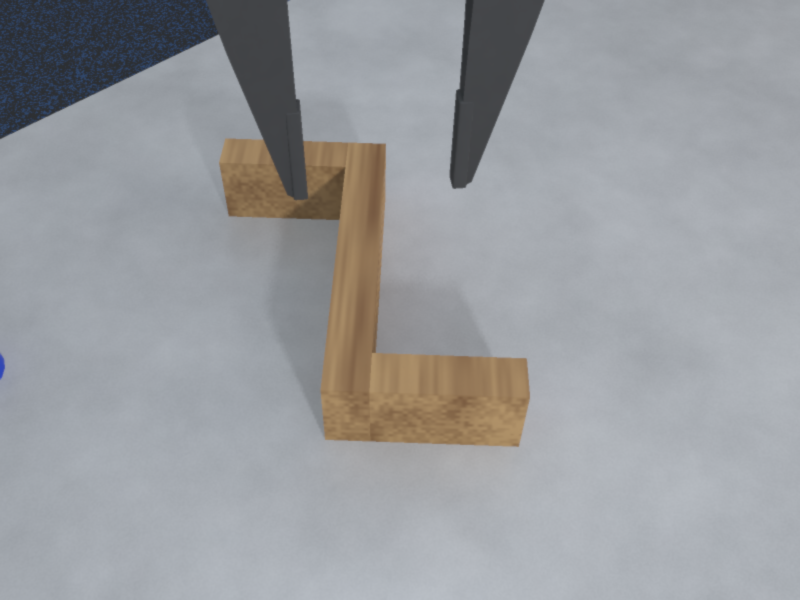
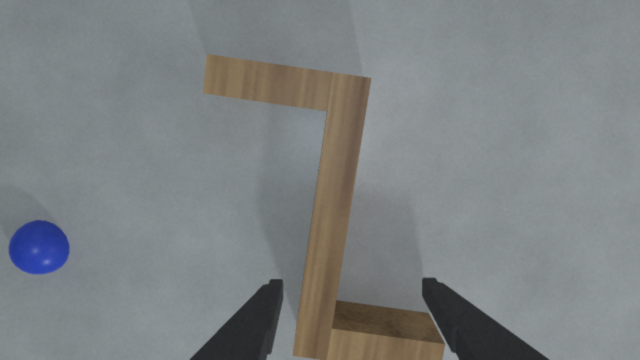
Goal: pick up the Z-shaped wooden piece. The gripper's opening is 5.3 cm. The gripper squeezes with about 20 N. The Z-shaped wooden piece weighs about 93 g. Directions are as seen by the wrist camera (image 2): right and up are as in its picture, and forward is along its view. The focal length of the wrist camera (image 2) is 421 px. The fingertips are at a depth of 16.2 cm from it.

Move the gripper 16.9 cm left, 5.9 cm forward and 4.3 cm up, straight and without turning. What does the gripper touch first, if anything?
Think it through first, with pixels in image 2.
Path of the gripper's tip: [352, 287] to [20, 176]
Height above the table: 7.9 cm to 1.6 cm
Nothing is in the way.
Answer: Nothing
